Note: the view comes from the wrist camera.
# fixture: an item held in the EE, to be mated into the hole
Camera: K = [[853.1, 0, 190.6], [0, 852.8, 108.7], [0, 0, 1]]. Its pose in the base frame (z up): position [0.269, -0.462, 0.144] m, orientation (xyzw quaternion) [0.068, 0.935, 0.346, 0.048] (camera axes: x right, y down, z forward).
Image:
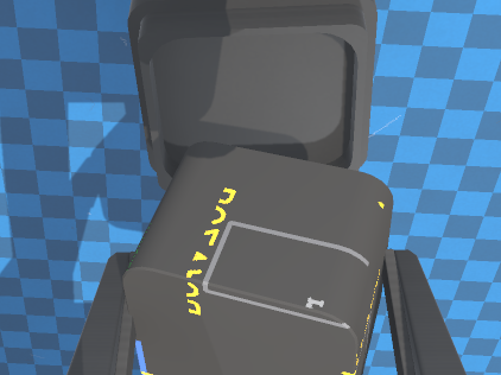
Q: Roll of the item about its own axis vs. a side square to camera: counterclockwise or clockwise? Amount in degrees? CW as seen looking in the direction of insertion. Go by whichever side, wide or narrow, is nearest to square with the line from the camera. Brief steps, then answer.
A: Across its leading end, its midline runs from (190, 205) to (387, 250)
Square to the camera, that would run from (191, 191) to (383, 263)
So it's rolled about 12° counterclockwise
=> 12° counterclockwise
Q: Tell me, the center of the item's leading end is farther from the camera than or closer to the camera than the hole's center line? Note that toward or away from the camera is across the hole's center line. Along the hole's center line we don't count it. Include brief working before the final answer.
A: Leading end at (285, 226), hole at (254, 116)
Gap along the axis ≈ 22.5 mm
Pushed straight in, it lands at (279, 118)
Its miss has a component of 3.7 px farther from the camera
Scale that way ≈ 4.77 px/mm
Offset = 3.7 / 4.77 = 0.8 mm
=> farther
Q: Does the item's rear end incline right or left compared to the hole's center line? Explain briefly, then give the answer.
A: Leading end at (285, 226)
20 mm back along its center line: (241, 348)
If it were straight, that would be at (292, 353)
The difference has a component of 50.3 px left
At about 8.32 px/mm, that's 50.3 / 8.32 = 6.0 mm
Its rear end leans asin(6.0 / 20) = 17° that way, so its leading end points right
=> left
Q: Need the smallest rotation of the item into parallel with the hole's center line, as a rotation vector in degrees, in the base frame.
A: [-1, -18, 0]
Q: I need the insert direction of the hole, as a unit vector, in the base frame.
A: [0.00, 0.00, -1.00]
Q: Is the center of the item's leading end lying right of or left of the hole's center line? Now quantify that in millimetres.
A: 3.9 mm right
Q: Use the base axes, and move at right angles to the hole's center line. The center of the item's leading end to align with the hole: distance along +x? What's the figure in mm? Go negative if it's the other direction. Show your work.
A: Move right ≈ -3.9 mm, along [-1.00, 0.08, 0.00]
Move farther from the camera ≈ -0.8 mm, along [0.08, 1.00, 0.00]
x: -3.9 × -1.0 + -0.8 × 0.08 = 3.8 mm
=> +3.8
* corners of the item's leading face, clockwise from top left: (182, 134), (397, 177), (379, 311), (197, 266)
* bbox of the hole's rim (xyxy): [144, 31, 359, 187]
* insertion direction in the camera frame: [0.04, -0.65, 0.76]
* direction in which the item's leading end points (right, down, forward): [0.34, -0.64, 0.68]
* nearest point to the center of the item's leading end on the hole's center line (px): (256, 223)
